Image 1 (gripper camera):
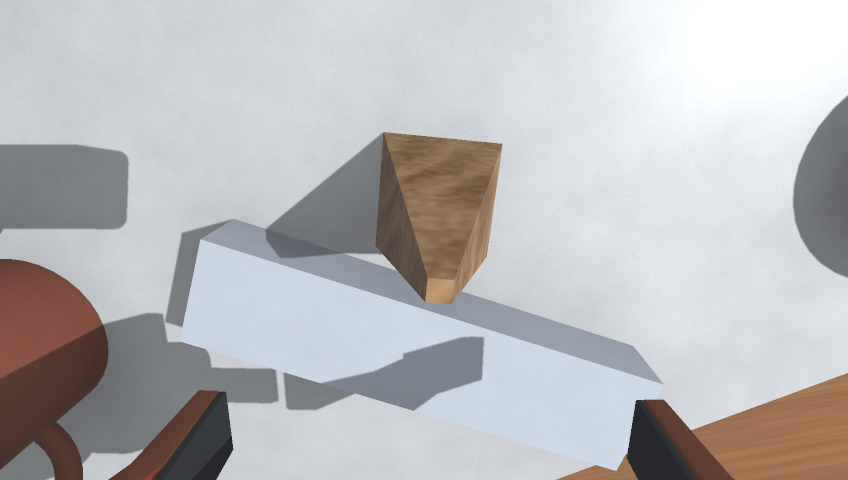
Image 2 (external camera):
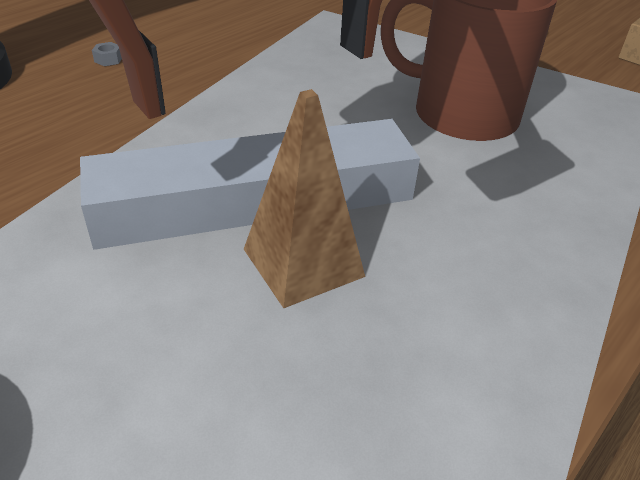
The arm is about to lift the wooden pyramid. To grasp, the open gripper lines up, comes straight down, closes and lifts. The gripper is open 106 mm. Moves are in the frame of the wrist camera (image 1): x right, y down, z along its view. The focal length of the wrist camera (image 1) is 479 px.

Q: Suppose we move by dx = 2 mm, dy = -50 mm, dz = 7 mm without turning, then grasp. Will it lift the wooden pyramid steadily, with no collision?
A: Yes

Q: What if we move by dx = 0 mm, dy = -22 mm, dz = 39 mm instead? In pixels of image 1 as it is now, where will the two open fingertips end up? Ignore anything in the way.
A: (276, 314) and (581, 320)

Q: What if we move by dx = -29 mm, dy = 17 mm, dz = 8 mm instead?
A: (141, 469) and (515, 478)

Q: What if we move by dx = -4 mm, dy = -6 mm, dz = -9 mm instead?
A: (197, 410) and (627, 419)

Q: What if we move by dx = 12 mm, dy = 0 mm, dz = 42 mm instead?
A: (311, 375) and (612, 381)

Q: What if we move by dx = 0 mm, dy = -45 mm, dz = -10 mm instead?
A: (214, 252) and (647, 259)

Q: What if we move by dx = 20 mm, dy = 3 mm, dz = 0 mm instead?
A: (305, 432) and (705, 441)

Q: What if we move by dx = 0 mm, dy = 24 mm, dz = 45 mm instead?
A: (280, 439) and (576, 446)
